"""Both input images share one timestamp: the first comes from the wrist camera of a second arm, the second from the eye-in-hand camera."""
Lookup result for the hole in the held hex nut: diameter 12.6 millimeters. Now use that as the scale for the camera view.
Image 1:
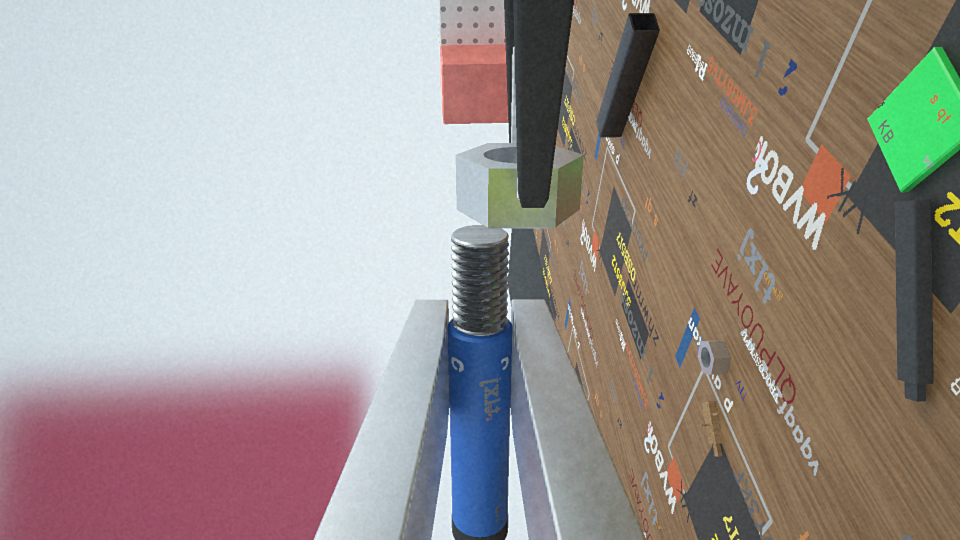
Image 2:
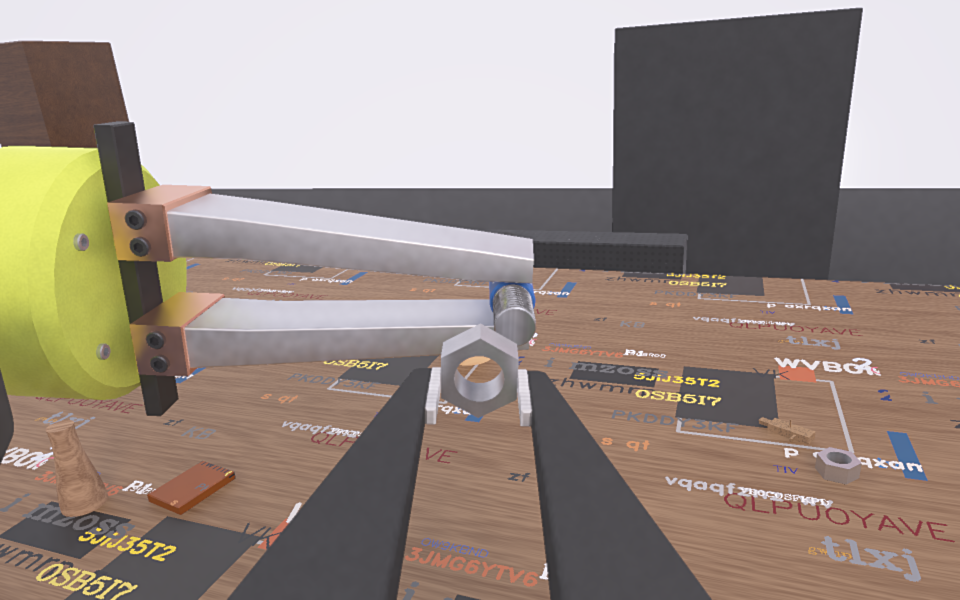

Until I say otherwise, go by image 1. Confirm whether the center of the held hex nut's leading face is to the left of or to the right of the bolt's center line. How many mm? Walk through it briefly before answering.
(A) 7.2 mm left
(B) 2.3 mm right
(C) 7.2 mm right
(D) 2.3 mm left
Leading end at (518, 210), bolt at (480, 233)
Gap along the axis ≈ 7.9 mm
Pushed straight on, it lands at (517, 251)
Its miss has a component of 37.2 px right
Scale that way ≈ 5.19 px/mm
Offset = 37.2 / 5.19 = 7.2 mm
Final answer: C
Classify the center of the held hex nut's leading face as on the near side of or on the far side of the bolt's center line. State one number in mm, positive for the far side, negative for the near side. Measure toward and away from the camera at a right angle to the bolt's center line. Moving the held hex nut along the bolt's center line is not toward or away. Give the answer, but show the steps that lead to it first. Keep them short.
Image 1: leading end at (518, 210), bolt at (480, 233)
Image 2: leading end at (479, 361), bolt at (515, 327)
Let g be the gap along the axis, d the offset away from image 1's camera, and s the offset to the right in image 1
s ≈ 7.2 mm
In image 1 it looks 4.1 mm out along the axis: 0.94 g + 0.35 d - 0.01 s = 4.1
In image 2 it looks -10.3 mm across the axis (right is positive): 0.99 d - 0.17 s = -10.3
Solving: g = 7.9 mm, d = -9.2 mm
Final answer: -9.2
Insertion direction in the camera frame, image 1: [0.00, 0.91, 0.40]
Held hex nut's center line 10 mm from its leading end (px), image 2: (479, 378)
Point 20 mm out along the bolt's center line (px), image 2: (518, 358)
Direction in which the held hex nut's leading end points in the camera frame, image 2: [0.01, -0.36, 0.93]
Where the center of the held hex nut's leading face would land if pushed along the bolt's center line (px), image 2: (479, 349)
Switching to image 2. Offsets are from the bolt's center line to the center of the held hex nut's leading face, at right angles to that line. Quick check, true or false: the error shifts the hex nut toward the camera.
False
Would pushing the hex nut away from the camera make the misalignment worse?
Yes
